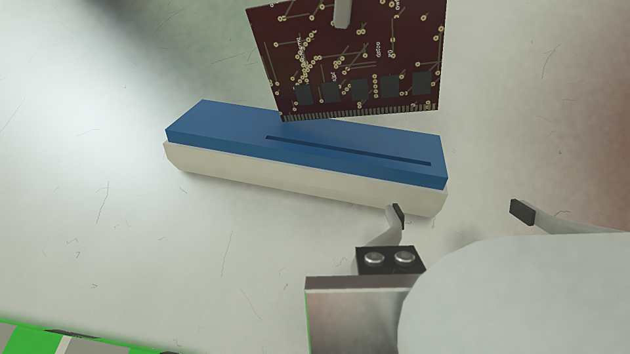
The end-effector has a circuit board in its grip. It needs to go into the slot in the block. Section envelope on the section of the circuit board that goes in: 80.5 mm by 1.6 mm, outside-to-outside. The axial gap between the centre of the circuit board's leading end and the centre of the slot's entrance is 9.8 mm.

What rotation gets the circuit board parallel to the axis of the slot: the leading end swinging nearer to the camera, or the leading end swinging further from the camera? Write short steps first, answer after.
If it were straight, the circuit board would be seen about 63° from end-on
It's seen about 57° from end-on
Its back end leans 63 - 57 = 6° nearer to the camera, so its leading end points further from the camera
=> nearer

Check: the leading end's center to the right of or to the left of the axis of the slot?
right

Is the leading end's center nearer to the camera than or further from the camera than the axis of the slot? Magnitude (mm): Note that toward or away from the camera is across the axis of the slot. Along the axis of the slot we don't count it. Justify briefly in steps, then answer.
Leading end at (354, 115), slot at (345, 150)
Gap along the axis ≈ 9.8 mm
Pushed straight in, it lands at (352, 131)
Its miss has a component of 18.8 px further from the camera
Scale that way ≈ 1.02 px/mm
Offset = 18.8 / 1.02 = 18.4 mm
=> 18.4 mm further
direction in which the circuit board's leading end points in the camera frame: [0.20, 0.72, 0.67]
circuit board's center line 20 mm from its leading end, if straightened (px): (360, 78)
